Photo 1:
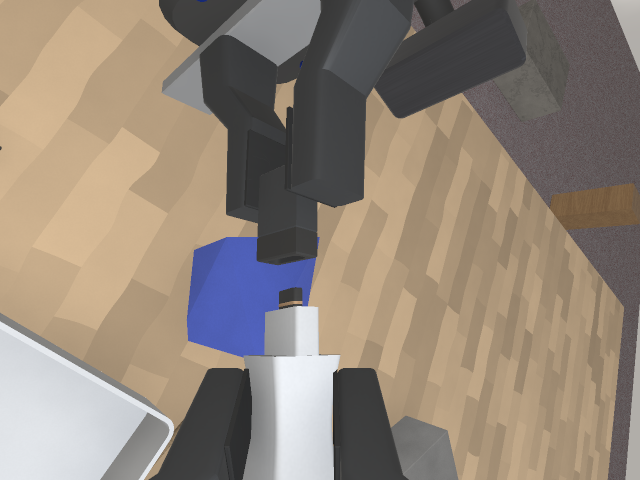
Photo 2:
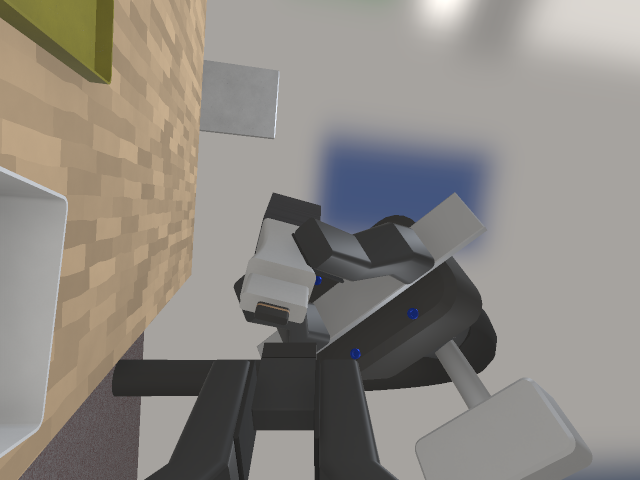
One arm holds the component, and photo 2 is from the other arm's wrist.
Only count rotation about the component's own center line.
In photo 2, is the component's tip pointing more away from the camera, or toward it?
toward
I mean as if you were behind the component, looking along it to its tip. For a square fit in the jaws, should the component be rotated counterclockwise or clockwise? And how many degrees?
counterclockwise, 31 degrees
